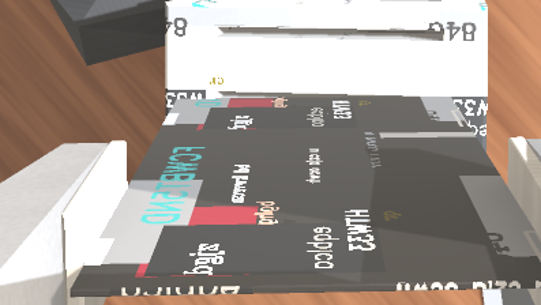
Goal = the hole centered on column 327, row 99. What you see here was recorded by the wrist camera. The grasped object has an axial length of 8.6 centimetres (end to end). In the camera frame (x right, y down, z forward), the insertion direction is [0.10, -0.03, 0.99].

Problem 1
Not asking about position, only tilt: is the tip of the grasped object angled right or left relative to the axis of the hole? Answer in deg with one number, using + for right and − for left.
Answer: -8
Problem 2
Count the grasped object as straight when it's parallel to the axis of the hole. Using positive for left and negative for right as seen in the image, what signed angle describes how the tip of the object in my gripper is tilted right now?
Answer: 8°
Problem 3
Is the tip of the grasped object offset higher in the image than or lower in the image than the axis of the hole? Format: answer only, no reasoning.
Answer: higher
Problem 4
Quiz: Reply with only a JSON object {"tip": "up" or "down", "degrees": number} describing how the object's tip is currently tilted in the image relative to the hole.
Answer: {"tip": "up", "degrees": 3}
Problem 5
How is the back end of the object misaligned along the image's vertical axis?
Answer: Tilted down
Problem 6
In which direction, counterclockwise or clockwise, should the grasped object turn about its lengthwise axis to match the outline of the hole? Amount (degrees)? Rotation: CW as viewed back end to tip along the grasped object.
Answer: 0°
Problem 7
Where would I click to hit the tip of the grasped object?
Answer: (314, 99)
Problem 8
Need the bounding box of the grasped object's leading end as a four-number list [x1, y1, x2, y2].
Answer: [184, 95, 443, 102]
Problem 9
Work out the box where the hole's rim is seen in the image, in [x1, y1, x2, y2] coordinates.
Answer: [214, 91, 442, 107]
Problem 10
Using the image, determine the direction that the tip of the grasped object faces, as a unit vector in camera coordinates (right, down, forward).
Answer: [-0.04, -0.08, 1.00]
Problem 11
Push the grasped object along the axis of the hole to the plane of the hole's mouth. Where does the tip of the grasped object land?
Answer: (338, 65)
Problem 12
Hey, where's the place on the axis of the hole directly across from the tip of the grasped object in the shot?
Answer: (300, 140)
